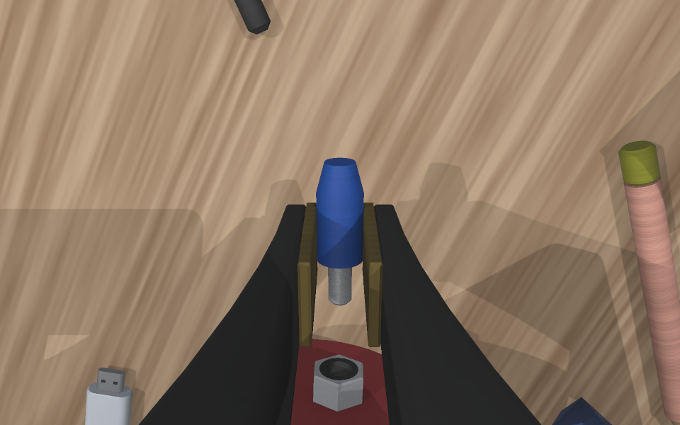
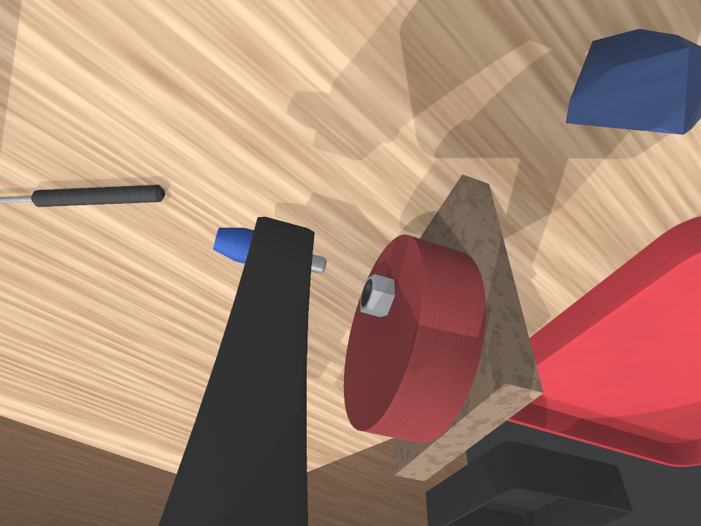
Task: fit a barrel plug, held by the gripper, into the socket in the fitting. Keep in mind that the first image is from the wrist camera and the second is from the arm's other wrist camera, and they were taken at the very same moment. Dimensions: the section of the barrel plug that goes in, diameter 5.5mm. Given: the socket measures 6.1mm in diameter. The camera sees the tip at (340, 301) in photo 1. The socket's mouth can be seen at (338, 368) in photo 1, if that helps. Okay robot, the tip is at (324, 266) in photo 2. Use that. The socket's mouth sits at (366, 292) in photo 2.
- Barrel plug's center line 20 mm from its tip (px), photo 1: (340, 222)
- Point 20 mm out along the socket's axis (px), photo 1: (342, 291)
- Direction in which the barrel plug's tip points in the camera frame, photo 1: [0.00, 0.94, 0.34]
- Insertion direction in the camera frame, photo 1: [-0.04, 0.94, 0.34]
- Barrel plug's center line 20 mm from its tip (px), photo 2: (262, 250)
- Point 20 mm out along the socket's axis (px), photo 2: (305, 275)
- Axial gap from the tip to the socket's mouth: 14.1 mm
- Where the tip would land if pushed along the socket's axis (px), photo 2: (366, 278)
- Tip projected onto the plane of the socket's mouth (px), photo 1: (337, 353)
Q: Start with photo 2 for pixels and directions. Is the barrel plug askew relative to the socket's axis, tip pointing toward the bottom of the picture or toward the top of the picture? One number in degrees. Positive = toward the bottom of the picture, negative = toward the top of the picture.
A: -2
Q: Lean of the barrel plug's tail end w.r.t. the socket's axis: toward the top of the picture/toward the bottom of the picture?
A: Down
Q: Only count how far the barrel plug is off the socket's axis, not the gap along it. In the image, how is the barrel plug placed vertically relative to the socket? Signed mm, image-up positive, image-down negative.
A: +4.5 mm
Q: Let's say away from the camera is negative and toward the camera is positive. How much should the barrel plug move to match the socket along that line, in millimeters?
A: +4.7 mm
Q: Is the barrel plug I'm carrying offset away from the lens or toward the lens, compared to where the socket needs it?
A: It's offset away from the lens.
